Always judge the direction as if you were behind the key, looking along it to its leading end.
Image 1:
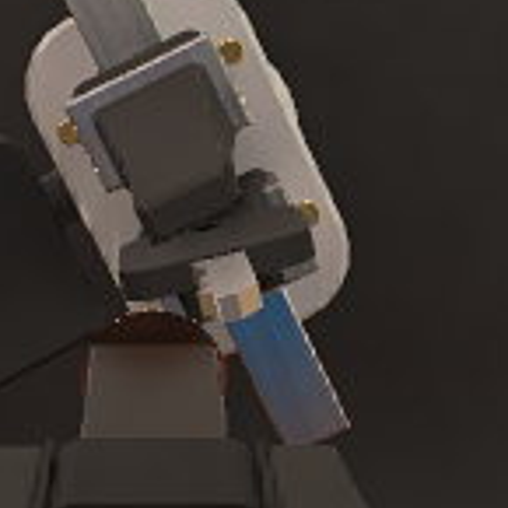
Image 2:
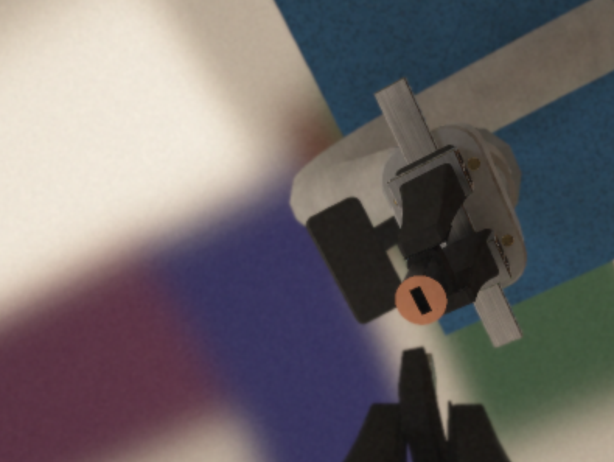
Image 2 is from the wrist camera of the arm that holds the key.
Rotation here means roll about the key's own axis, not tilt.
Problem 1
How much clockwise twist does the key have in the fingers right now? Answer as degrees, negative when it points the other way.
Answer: -13
